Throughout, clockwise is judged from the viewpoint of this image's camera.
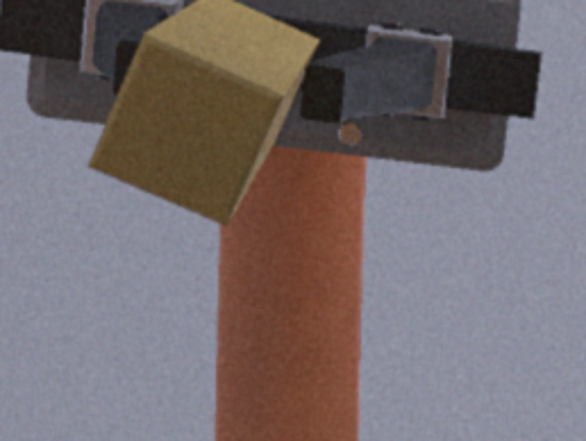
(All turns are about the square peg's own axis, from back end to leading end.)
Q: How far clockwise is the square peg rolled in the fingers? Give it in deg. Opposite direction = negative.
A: 18
